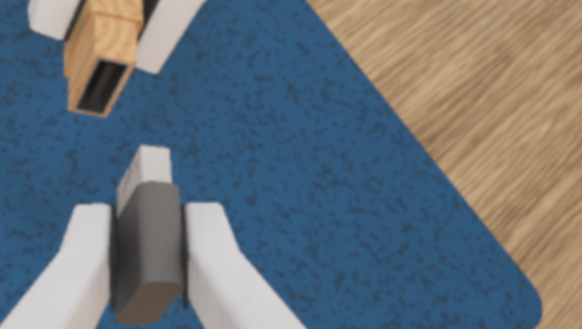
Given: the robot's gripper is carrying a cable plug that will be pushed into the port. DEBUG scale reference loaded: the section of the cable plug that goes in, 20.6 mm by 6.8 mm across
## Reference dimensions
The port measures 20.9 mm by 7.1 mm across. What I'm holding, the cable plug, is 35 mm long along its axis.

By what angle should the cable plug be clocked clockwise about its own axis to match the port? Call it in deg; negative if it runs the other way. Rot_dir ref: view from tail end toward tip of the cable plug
3
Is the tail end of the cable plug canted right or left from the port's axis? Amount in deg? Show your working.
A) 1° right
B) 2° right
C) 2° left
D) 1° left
Tip at (142,168)
30 mm back along its center line: (147,285)
If it were straight, that would be at (143,284)
The difference has a component of 4.5 px right
At about 4.51 px/mm, that's 4.5 / 4.51 = 1.0 mm
Its tail end leans asin(1.0 / 30) = 2° that way, so its tip points left
=> B
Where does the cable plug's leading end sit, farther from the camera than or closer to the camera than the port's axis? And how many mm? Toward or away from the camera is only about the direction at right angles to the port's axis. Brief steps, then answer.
Tip at (142,168), port at (100,87)
Gap along the axis ≈ 20.1 mm
Pushed straight in, it lands at (141,99)
Its miss has a component of 11.6 px farther from the camera
Scale that way ≈ 2.42 px/mm
Offset = 11.6 / 2.42 = 4.8 mm
=> farther, 4.8 mm
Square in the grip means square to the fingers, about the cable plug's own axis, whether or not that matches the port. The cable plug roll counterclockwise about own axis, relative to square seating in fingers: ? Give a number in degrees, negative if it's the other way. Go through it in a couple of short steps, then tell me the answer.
Across its tip, its midline runs from (128,167) to (155,170)
Square in the fingers, that would run from (127,169) to (156,168)
So it's rolled about 17° clockwise
=> -17
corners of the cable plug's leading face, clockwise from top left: (140,144), (169,147), (143,191), (116,188)
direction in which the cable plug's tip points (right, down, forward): [-0.02, -0.90, 0.44]
